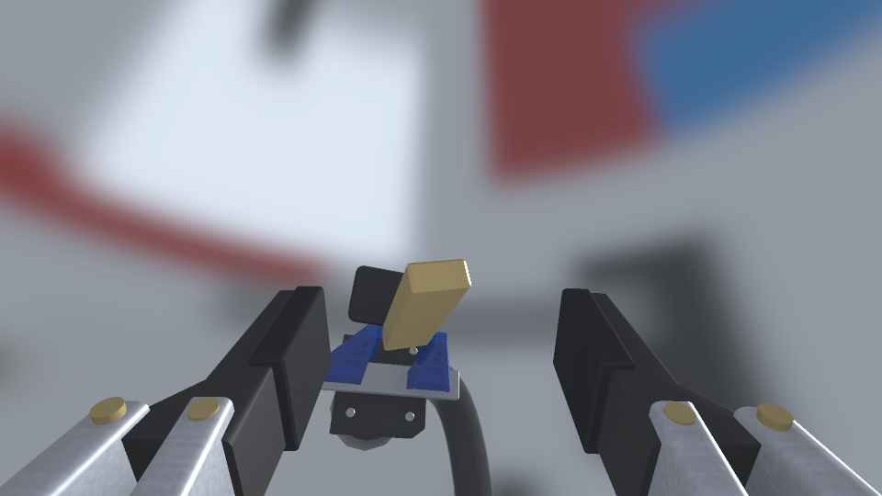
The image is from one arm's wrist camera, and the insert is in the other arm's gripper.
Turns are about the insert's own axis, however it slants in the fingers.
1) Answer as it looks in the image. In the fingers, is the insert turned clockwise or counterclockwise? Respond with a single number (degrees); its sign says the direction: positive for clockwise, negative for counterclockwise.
-14

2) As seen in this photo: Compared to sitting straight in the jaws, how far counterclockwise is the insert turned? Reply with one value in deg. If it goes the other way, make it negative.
14
